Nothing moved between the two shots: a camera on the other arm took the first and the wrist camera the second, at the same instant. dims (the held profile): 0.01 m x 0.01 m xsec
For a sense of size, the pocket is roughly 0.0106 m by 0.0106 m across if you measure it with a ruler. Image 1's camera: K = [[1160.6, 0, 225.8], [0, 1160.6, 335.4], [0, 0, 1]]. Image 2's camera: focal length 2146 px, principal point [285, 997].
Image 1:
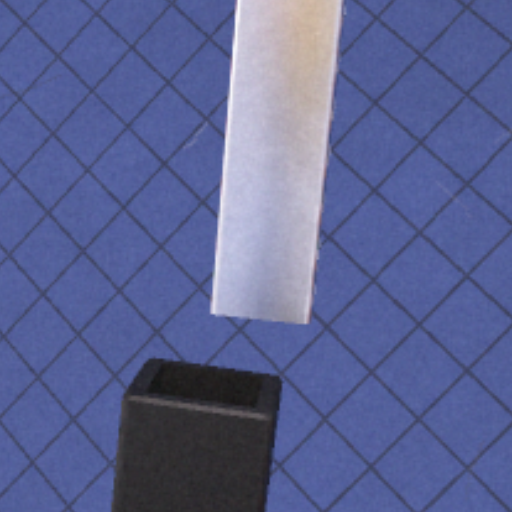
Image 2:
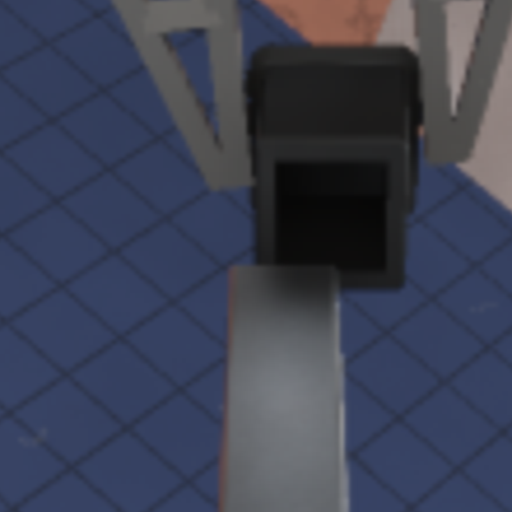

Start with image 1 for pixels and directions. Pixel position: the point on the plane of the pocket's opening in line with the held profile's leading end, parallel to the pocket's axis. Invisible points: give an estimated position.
[255, 371]
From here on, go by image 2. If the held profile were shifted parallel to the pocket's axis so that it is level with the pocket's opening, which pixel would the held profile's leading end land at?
[285, 288]
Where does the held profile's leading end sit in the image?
[283, 317]
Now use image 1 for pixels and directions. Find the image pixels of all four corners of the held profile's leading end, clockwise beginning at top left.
[220, 292], [313, 302], [310, 324], [209, 314]
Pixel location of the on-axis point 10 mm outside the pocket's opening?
[218, 285]
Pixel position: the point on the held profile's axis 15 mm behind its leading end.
[277, 161]
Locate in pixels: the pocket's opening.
[206, 384]
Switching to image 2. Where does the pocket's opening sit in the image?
[330, 217]
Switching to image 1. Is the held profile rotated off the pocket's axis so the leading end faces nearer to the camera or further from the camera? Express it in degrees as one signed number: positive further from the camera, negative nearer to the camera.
0.4
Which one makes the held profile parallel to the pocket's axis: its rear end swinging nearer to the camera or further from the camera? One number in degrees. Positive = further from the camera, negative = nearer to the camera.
0.4
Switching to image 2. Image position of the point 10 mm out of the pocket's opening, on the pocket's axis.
[329, 258]
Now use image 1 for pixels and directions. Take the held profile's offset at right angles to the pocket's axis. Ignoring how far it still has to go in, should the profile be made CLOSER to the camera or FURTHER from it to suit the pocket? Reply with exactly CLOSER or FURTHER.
CLOSER
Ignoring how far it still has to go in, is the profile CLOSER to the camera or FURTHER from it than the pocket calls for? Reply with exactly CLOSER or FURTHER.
FURTHER
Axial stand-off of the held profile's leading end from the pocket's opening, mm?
7 mm
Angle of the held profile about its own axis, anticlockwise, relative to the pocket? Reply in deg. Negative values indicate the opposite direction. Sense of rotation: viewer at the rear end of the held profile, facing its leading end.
0.0
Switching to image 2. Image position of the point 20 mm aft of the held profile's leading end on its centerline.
[282, 409]
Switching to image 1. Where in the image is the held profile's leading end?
[263, 308]
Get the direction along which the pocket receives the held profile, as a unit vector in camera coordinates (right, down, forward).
[-0.12, 0.96, 0.25]
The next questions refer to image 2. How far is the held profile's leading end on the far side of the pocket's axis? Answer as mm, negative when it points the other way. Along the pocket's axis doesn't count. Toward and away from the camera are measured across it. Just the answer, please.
7
